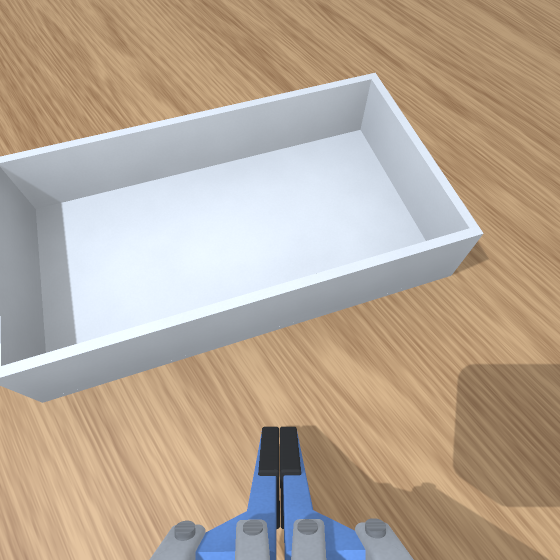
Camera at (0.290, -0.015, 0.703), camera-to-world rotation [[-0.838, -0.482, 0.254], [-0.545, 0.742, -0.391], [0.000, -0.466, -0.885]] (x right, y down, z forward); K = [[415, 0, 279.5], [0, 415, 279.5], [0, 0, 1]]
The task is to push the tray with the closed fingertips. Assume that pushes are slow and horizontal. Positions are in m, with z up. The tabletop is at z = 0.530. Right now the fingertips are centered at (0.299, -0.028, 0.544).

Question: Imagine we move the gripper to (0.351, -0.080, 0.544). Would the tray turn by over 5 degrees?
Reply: No

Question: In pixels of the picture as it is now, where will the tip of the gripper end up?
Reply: (244, 273)

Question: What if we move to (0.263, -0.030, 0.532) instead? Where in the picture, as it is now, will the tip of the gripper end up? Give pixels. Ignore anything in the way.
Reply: (364, 506)

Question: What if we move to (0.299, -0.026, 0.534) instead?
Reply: (276, 458)

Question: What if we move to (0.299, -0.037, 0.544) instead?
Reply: (293, 426)

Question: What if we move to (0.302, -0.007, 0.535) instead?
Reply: (239, 498)
